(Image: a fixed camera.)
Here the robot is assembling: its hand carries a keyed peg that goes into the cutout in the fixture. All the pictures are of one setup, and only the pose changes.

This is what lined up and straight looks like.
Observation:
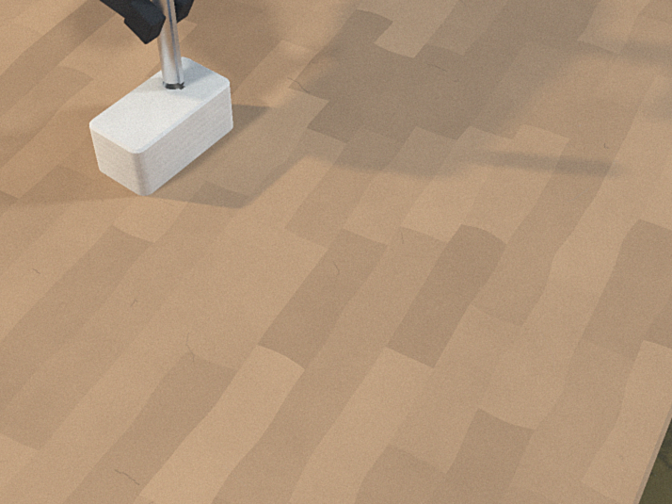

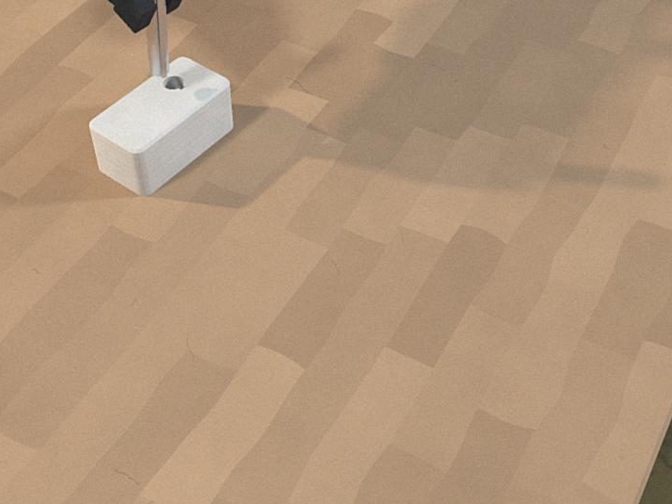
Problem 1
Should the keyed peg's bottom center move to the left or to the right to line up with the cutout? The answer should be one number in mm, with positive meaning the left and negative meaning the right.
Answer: -6

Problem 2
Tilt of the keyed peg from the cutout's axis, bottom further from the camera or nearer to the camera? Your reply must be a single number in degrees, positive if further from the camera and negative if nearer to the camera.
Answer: -0.8

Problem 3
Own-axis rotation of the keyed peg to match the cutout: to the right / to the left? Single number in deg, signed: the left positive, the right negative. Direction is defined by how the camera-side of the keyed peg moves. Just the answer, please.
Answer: -21.8
